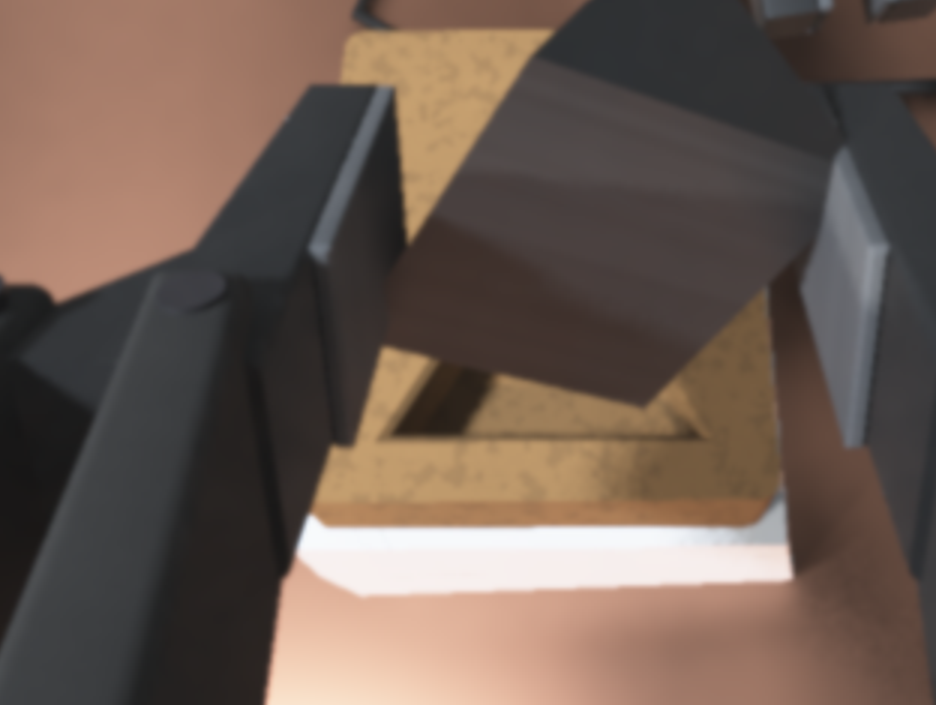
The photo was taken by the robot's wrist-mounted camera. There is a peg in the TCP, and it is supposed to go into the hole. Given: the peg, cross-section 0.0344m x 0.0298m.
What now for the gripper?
Tilt the peg's rear end 30 deg to the left and 10 deg nearer to the camera, pivoting on its leading end. Shift the peg 4.3 mm to the right and 6.6 mm further from the camera. Then guide it straight in.

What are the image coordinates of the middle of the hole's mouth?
[545, 347]

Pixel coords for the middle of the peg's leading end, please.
[503, 299]

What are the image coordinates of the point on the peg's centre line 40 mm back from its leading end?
[688, 57]

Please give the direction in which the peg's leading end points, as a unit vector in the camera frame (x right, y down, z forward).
[-0.47, 0.65, 0.59]

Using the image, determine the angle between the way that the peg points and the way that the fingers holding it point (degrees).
75 deg

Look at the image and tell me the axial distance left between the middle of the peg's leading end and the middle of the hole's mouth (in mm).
34.9 mm

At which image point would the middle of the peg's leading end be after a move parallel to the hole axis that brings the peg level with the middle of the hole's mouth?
[521, 397]

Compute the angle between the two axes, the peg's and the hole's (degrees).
32 deg
